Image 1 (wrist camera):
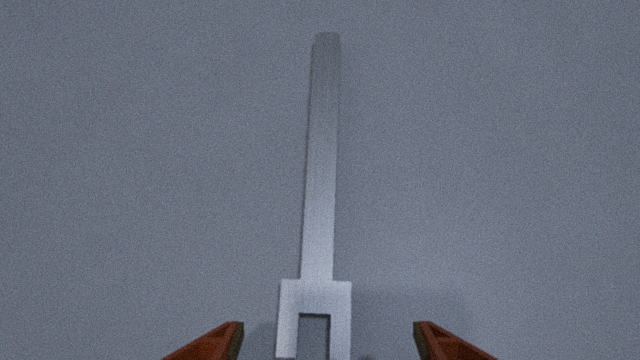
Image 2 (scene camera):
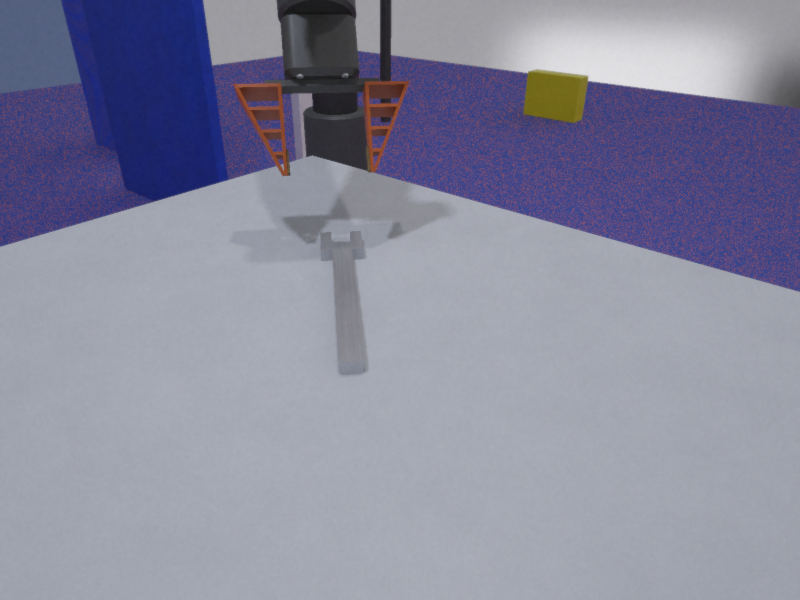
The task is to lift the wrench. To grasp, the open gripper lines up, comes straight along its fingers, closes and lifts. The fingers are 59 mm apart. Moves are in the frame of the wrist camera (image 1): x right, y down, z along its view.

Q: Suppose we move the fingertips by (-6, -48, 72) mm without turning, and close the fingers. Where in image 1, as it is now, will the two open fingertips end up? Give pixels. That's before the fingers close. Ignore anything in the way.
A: (255, 188) and (372, 187)

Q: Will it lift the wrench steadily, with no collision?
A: No.
